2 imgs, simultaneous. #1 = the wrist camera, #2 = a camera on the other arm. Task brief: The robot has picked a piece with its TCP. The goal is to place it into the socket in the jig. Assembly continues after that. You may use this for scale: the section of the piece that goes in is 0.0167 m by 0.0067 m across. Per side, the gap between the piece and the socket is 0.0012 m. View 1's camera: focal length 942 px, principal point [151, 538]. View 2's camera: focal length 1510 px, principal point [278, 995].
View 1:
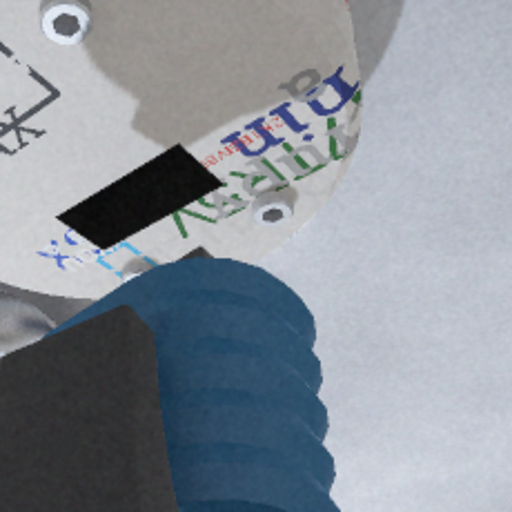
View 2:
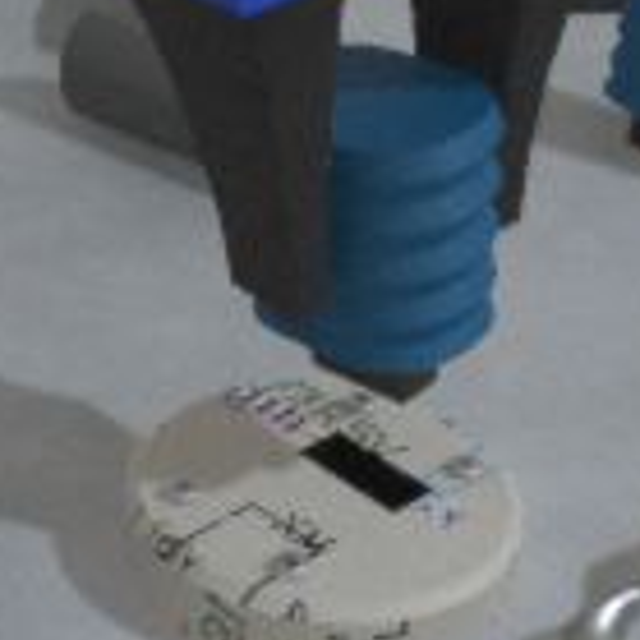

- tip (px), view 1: [163, 295]
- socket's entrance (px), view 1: [138, 201]
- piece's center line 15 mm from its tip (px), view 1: [167, 401]
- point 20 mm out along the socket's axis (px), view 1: [144, 348]
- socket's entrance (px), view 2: [365, 471]
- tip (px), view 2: [373, 374]
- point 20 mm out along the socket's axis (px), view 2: [385, 337]
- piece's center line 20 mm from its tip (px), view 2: [369, 229]
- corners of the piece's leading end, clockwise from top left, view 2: [315, 366], [345, 345], [433, 383], [402, 405]
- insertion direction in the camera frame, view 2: [-0.08, 0.61, 0.79]
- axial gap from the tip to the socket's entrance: 13.3 mm
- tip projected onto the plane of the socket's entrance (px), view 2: [361, 461]
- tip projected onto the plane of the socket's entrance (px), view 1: [158, 199]
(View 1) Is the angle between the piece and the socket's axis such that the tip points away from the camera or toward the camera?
away
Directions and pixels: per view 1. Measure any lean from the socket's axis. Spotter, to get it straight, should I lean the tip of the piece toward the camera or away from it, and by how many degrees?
Toward the camera, 9°
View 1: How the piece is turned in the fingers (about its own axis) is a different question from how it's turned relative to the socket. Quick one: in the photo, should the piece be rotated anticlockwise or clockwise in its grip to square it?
It should be rotated clockwise in its grip.
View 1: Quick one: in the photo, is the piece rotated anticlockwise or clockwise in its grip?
It's rotated anticlockwise in its grip.
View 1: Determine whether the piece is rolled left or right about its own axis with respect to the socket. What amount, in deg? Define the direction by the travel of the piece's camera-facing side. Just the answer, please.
2 degrees left
